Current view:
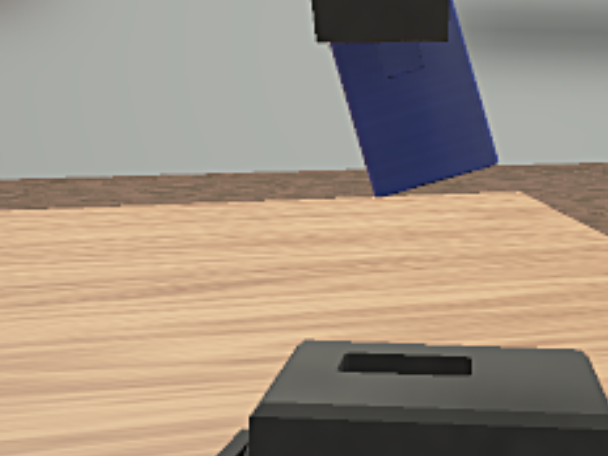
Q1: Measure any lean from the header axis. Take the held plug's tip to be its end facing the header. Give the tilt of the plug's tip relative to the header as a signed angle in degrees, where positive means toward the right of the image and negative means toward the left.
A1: +18°

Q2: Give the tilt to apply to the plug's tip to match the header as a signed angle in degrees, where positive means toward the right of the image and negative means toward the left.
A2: -18°

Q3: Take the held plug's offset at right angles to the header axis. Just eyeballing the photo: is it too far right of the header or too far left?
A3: It's too far right.

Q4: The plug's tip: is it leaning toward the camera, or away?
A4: away

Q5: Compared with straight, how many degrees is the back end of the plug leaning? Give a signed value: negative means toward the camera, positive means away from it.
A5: -6°

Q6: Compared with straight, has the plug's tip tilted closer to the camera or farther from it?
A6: Farther from the camera.
